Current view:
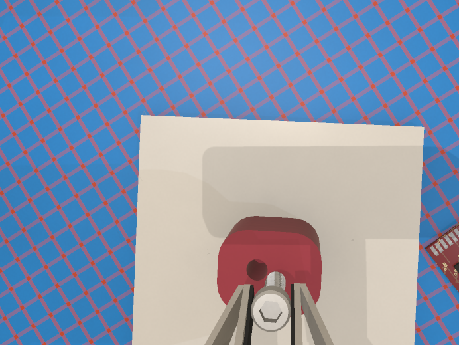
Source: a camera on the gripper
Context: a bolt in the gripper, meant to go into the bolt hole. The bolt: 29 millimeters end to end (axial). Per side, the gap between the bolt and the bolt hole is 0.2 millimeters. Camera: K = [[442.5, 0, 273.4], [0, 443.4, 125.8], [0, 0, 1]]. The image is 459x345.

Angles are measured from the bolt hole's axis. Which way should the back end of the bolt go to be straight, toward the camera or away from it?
Away from the camera, by 6°.

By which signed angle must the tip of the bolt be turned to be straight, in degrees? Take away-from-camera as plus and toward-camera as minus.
-6°

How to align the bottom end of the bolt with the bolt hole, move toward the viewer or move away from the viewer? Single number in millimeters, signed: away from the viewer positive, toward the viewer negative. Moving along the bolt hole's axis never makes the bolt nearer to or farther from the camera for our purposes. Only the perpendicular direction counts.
-1.2

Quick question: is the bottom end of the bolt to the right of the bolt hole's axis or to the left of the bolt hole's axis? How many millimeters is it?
6.2 mm right

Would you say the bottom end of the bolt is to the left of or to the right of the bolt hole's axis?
right

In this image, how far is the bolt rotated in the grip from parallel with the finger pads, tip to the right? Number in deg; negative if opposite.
0
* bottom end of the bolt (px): [275, 281]
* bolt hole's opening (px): [256, 269]
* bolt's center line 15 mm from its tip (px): [273, 295]
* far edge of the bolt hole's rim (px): [254, 280]
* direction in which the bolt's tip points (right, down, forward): [0.04, 0.10, 0.99]
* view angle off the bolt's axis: 14°
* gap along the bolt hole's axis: 1.5 mm
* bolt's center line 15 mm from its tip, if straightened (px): [271, 301]
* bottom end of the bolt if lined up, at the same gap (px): [256, 271]
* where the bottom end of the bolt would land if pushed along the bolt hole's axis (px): [276, 279]
